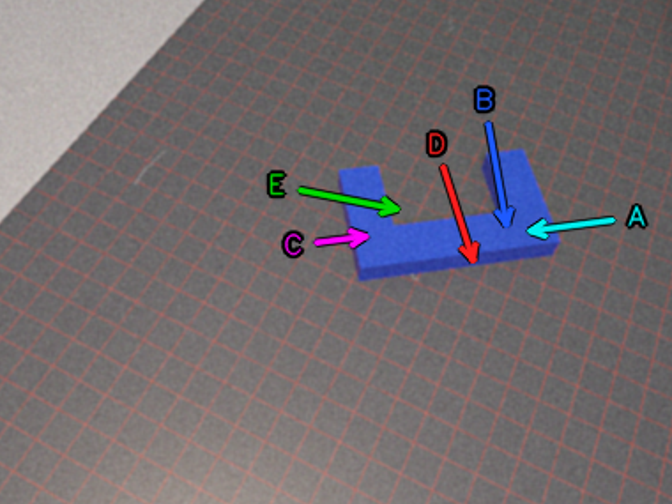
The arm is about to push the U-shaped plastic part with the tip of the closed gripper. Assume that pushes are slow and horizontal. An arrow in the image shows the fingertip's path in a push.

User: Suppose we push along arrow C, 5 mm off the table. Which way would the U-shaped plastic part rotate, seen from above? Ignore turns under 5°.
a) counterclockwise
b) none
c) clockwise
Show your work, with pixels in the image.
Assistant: The push goes from (316, 242) to (365, 236).
In the image, it goes mostly right.
The center of mass is at (447, 222).
The push's line passes through the center of mass.
Pushing right, through the center of mass, slides it with almost no turn.
Answer: b
